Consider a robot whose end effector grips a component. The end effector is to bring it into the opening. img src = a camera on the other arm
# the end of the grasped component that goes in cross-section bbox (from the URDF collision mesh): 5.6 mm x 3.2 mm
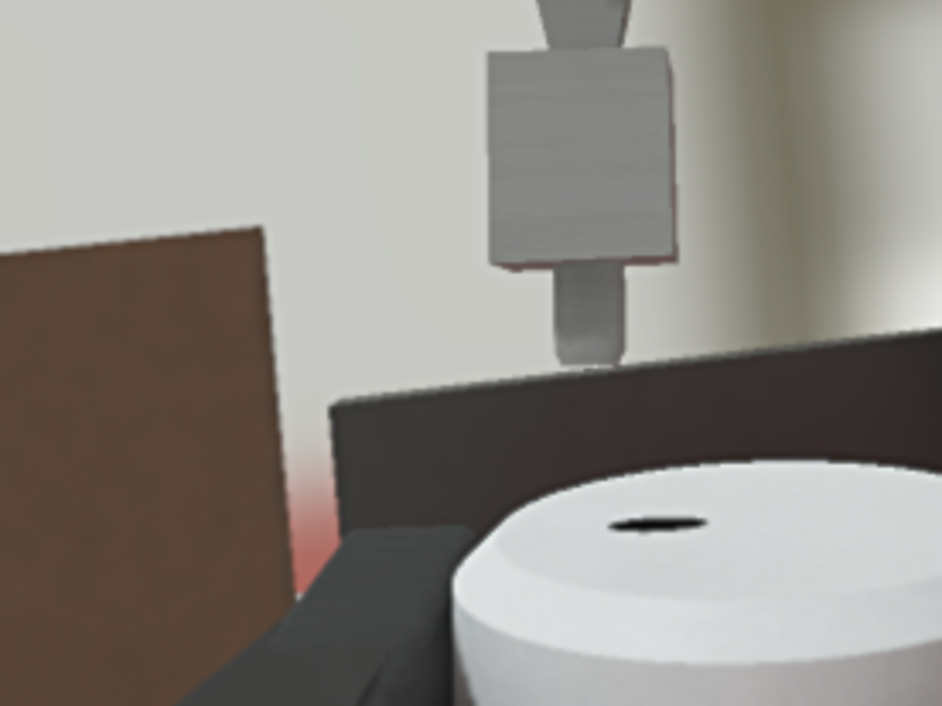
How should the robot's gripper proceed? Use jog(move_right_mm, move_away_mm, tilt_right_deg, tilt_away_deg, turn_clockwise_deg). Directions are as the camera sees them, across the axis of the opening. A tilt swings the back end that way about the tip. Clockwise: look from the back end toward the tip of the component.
jog(4.6, -22.8, 1, -8, 0)

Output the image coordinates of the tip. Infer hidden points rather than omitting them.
(590, 365)

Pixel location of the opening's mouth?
(658, 524)

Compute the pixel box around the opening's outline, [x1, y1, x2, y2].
[606, 516, 708, 532]

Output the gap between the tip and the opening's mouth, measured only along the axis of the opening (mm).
7 mm

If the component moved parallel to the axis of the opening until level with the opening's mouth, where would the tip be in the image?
(590, 452)

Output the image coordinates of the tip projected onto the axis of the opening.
(657, 418)

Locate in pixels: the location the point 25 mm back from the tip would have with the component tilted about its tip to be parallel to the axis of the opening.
(590, 46)
